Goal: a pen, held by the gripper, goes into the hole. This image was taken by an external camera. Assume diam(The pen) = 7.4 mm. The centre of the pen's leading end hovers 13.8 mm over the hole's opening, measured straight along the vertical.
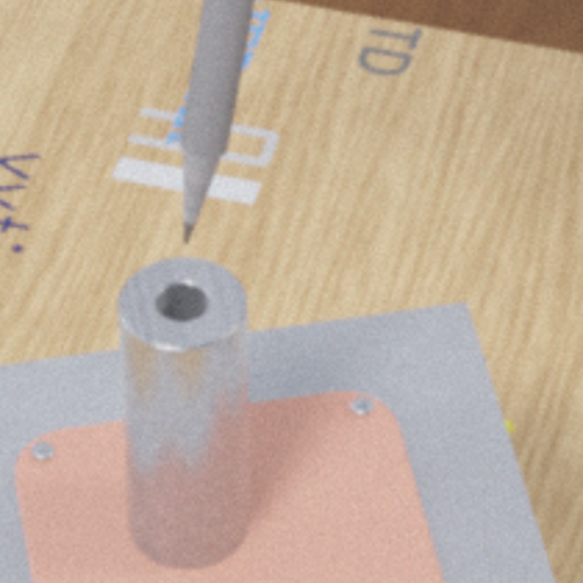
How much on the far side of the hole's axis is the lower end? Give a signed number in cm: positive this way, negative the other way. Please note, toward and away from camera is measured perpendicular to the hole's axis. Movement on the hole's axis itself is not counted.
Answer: -0.1
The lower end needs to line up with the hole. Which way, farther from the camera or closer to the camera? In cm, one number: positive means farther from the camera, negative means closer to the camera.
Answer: 0.1
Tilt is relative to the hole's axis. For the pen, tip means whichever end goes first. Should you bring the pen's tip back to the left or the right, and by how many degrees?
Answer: The right, 10°
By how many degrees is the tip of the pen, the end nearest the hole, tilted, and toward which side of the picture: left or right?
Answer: 10° to the left
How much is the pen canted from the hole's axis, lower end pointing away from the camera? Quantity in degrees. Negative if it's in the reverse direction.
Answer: -11
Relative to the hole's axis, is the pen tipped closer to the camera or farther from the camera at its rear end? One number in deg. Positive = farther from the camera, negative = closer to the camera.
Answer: 11
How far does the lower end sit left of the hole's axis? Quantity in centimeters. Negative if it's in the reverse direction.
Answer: -0.1
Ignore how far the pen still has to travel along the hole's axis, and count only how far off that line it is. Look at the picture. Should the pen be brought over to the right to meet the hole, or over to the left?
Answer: left
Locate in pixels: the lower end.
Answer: (186, 243)
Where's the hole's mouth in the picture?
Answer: (182, 301)
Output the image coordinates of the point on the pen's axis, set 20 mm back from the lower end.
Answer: (205, 131)
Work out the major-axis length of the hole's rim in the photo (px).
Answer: 53
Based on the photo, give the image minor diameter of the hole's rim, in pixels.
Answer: 38
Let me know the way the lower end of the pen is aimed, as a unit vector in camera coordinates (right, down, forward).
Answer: [-0.15, 0.80, 0.58]
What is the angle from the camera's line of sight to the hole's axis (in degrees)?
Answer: 44
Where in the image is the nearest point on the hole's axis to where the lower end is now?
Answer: (180, 238)
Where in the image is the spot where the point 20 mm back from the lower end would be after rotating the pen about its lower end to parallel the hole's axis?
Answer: (183, 147)
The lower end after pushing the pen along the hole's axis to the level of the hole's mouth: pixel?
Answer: (187, 305)
